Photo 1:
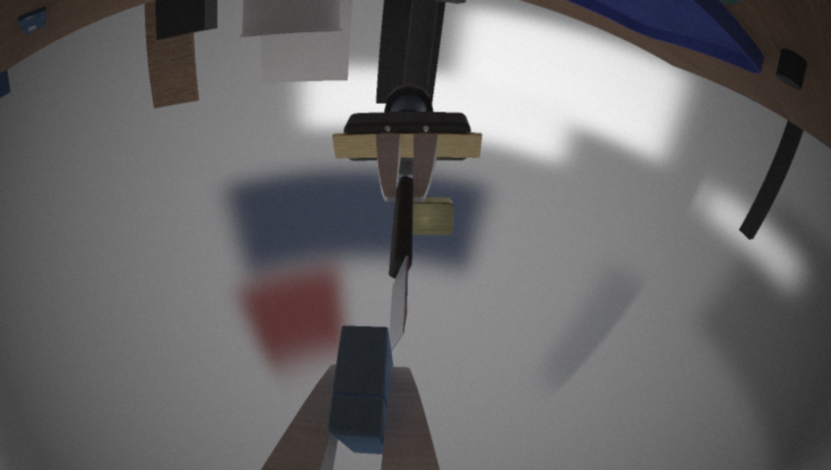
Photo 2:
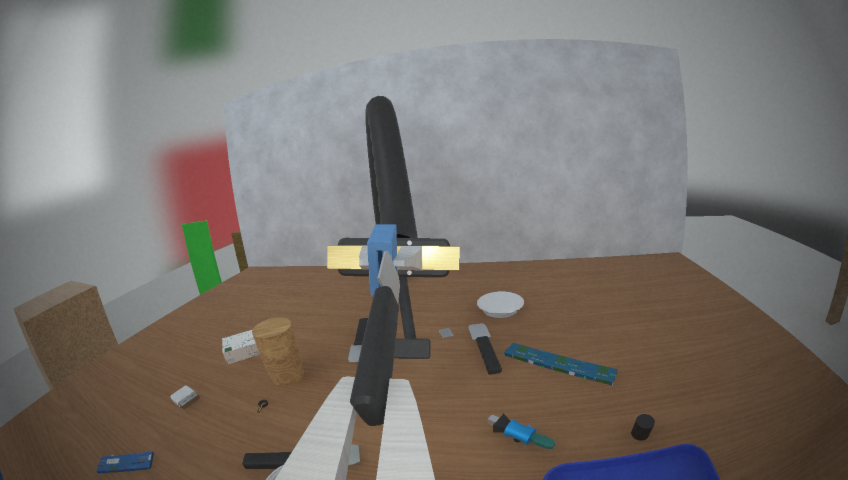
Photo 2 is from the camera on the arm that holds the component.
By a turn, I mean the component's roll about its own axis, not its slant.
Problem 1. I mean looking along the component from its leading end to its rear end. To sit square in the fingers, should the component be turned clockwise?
no
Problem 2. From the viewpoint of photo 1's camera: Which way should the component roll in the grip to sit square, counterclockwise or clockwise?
counterclockwise
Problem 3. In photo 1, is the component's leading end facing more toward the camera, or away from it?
toward
